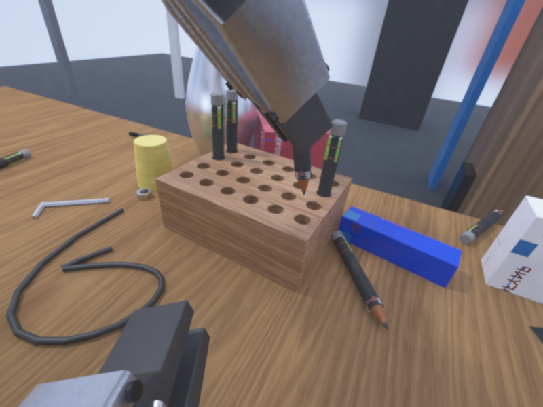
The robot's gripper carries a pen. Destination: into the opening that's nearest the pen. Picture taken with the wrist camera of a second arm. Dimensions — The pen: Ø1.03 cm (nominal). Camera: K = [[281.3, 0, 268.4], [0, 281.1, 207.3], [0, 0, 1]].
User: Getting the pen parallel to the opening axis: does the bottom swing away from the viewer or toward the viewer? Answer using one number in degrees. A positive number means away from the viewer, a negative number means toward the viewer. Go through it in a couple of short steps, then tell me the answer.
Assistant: If it were straight, the pen would be seen about 59° from end-on
It's seen about 54° from end-on
Its top leans 59 - 54 = 5° toward the viewer, so its bottom points away from the viewer
Answer: -5
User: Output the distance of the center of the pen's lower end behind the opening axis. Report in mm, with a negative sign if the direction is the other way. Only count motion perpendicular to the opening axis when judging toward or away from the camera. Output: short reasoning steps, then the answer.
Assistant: Bottom at (304, 194), opening at (302, 218)
Gap along the axis ≈ 17.3 mm
Pushed straight in, it lands at (300, 216)
Its miss has a component of 2.3 px away from the viewer
Scale that way ≈ 0.85 px/mm
Offset = 2.3 / 0.85 = 2.7 mm
Answer: +2.7
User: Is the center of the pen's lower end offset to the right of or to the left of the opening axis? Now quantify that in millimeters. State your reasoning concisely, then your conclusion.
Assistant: Bottom at (304, 194), opening at (302, 218)
Gap along the axis ≈ 17.3 mm
Pushed straight in, it lands at (300, 216)
Its miss has a component of 2.4 px to the left
Scale that way ≈ 1.48 px/mm
Offset = 2.4 / 1.48 = 1.6 mm
Answer: Left, 1.6 mm
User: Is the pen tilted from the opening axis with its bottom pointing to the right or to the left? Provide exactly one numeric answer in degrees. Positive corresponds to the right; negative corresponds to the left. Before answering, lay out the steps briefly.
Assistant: Bottom at (304, 194)
20 mm back along its center line: (302, 168)
If it were straight, that would be at (309, 167)
The difference has a component of 6.0 px to the left
At about 1.65 px/mm, that's 6.0 / 1.65 = 3.6 mm
Its top leans asin(3.6 / 20) = 10° that way, so its bottom points to the right
Answer: +10
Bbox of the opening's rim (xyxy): [294, 214, 310, 224]
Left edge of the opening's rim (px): (294, 217)
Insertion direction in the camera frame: [-0.08, 0.82, 0.56]
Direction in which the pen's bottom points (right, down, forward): [0.12, 0.78, 0.61]
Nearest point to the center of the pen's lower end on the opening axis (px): (306, 197)
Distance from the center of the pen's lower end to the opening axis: 3.2 mm
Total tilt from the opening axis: 12°
